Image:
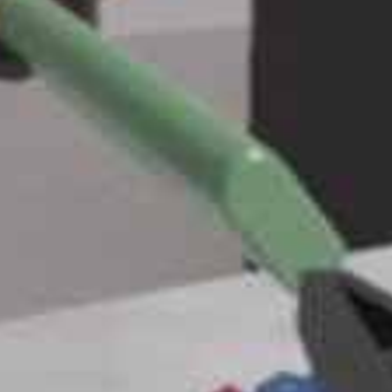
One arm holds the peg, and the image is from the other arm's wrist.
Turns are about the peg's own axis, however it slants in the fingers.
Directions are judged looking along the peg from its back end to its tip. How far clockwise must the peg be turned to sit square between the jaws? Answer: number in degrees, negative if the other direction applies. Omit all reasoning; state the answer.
-13
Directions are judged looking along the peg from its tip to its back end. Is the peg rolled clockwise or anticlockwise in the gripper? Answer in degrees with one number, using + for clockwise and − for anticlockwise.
-13
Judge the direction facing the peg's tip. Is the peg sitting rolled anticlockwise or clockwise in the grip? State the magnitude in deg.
13 degrees anticlockwise
